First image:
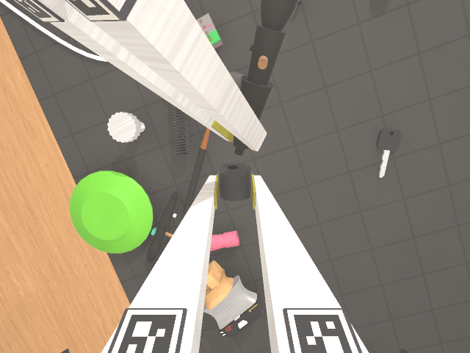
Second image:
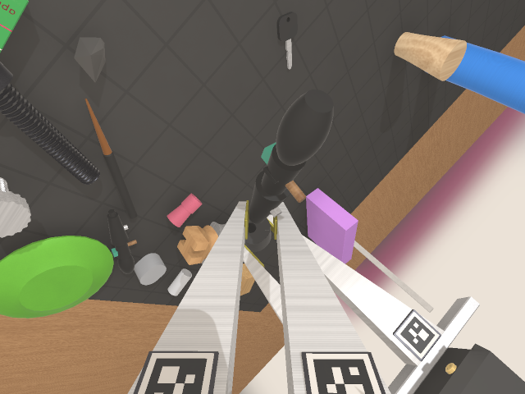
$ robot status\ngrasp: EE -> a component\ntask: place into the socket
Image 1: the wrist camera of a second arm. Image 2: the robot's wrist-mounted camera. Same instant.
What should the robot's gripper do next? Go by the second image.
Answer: Tilt the component's back end 16 deg left, pivoting on its leading end. Shift the component 3.0 mm left and 1.0 mm towards the camera. Then slide it straight in.
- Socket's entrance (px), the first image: (233, 167)
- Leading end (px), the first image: (238, 152)
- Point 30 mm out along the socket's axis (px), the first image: (232, 113)
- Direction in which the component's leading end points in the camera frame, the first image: [-0.22, 0.80, 0.55]
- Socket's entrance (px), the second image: (250, 227)
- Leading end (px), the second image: (254, 219)
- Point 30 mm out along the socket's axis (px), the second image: (245, 206)
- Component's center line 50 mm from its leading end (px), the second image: (280, 171)
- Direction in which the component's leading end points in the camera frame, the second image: [-0.23, 0.44, 0.87]
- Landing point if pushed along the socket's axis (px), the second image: (255, 224)
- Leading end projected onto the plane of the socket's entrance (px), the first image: (238, 167)
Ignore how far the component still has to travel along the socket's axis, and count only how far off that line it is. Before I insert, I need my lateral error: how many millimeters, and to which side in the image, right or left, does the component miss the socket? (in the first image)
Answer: 3.1 mm, right
